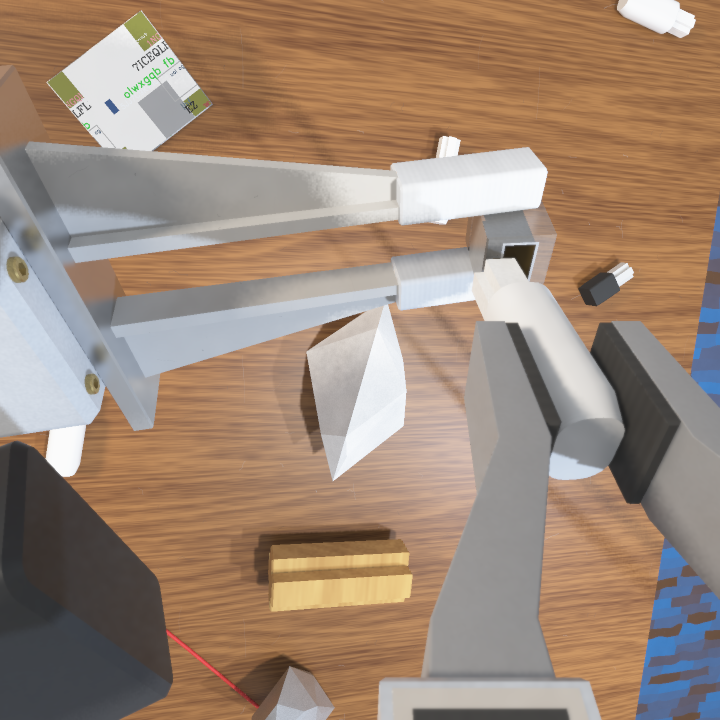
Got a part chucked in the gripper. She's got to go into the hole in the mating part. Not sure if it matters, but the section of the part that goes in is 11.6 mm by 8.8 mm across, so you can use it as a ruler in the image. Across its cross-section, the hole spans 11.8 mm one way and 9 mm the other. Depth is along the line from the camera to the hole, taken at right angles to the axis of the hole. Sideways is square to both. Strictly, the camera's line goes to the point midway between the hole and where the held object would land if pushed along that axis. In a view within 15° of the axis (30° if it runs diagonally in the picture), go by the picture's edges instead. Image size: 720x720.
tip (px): (495,280)
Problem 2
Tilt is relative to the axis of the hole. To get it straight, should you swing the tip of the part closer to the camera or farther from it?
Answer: closer
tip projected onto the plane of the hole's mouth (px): (495,277)
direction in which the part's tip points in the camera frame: [-0.08, -0.64, 0.76]
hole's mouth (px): (516,266)
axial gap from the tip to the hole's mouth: 1.1 mm
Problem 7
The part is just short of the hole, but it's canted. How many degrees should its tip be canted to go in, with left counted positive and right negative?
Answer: -7°
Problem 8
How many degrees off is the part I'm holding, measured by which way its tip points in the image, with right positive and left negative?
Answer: -7°
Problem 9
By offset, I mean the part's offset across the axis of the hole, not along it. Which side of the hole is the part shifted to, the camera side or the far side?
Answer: The far side, 1.2 mm.
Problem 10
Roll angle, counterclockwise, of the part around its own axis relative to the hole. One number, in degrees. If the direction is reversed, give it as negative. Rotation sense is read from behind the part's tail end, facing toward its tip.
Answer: -3
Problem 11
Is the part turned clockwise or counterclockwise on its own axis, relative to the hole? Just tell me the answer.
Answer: clockwise
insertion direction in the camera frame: [-0.01, -0.74, 0.68]
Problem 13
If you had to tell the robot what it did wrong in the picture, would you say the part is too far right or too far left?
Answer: I'd say it's too far left.
